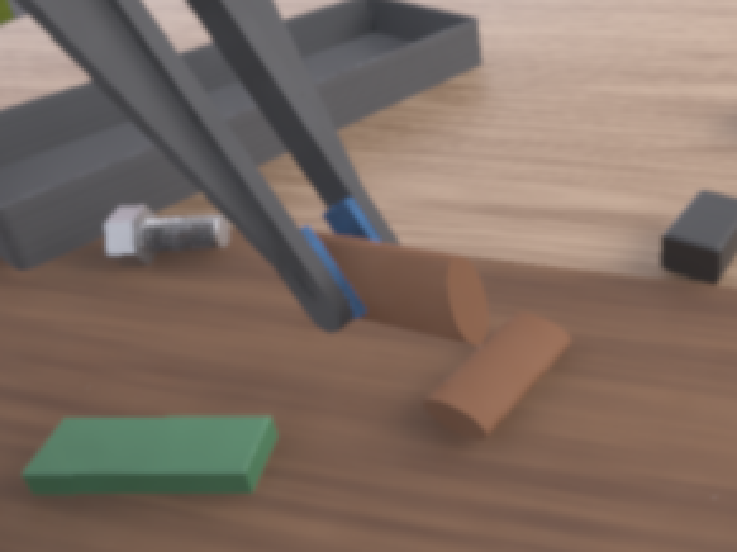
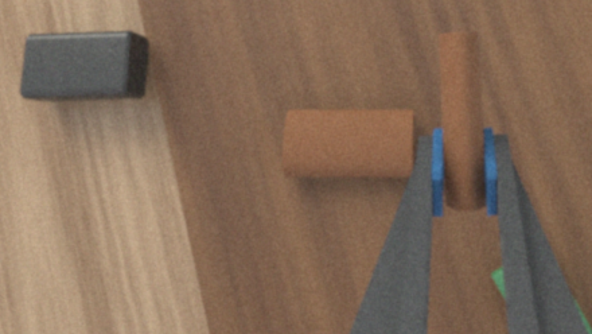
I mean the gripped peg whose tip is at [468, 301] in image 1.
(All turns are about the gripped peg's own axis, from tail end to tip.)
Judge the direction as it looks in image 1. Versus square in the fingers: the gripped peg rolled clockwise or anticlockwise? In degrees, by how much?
anticlockwise, 5°
